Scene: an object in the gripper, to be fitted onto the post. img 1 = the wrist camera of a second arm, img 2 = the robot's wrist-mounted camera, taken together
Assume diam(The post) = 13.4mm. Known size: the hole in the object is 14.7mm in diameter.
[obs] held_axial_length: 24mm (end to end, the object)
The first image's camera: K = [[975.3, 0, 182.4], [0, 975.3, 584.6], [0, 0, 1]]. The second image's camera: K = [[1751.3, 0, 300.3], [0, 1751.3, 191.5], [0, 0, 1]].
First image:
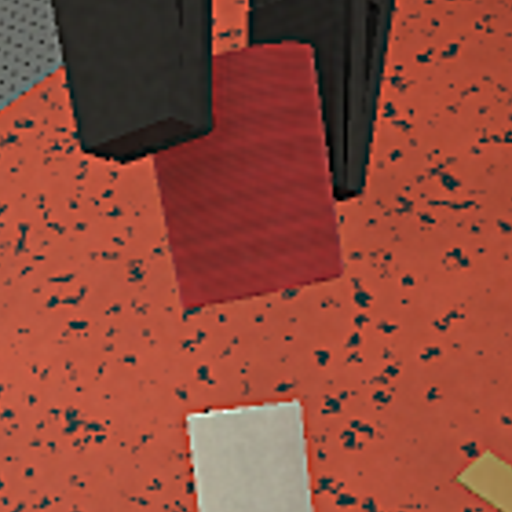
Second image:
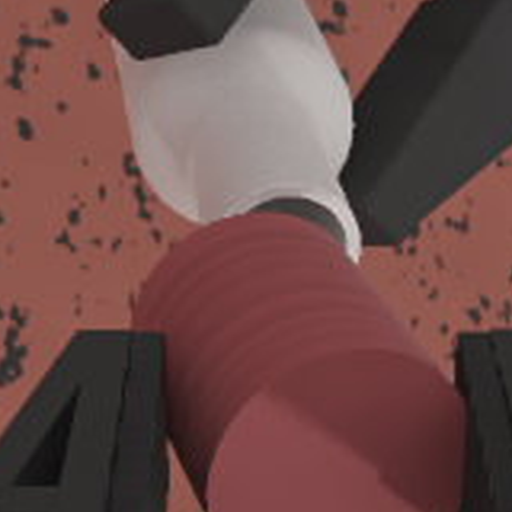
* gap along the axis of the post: 13.1 mm
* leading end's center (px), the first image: (262, 292)
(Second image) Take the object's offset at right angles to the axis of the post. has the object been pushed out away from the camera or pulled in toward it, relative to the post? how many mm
pulled in toward the camera, 2.1 mm
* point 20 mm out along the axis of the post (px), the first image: (222, 231)
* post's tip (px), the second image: (286, 252)
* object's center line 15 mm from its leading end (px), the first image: (239, 158)
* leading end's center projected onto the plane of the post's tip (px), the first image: (275, 403)
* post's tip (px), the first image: (243, 407)
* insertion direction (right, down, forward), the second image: [-0.16, -0.42, 0.89]
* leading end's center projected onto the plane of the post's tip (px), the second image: (227, 249)
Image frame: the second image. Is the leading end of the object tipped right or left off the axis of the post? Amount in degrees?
left, 9 degrees
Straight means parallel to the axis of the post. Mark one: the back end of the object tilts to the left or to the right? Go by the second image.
right
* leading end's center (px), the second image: (247, 322)
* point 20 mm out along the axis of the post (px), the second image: (326, 368)
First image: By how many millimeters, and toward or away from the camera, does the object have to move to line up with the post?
3.7 mm toward the camera.
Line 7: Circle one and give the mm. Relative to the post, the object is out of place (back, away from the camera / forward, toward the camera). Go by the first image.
Back, away from the camera, 3.7 mm
